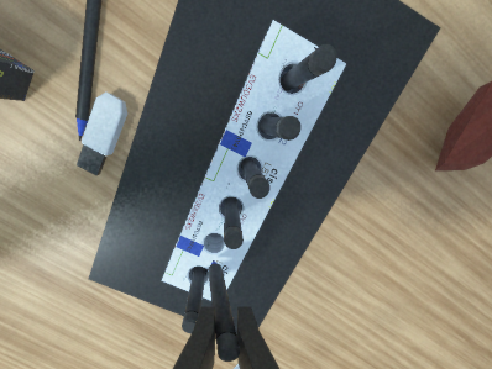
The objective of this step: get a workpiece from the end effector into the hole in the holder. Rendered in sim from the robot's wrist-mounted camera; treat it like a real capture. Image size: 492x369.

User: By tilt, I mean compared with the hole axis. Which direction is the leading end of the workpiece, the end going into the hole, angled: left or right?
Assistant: left

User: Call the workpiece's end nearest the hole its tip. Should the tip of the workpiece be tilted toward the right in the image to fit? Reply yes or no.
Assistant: yes

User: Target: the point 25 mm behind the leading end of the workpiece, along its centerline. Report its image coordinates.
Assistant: (216, 278)

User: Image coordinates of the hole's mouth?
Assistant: (214, 243)

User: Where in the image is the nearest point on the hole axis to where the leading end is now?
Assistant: (214, 246)

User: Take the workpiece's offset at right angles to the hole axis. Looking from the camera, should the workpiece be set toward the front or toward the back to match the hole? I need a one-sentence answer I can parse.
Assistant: It should be set toward the front.

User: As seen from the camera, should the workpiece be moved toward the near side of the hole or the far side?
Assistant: near

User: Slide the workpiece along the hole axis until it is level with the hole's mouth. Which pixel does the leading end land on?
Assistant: (213, 258)

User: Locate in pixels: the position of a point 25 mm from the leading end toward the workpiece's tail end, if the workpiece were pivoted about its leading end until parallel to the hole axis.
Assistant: (212, 278)

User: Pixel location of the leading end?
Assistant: (213, 260)

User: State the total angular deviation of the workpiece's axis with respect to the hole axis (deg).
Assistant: 5
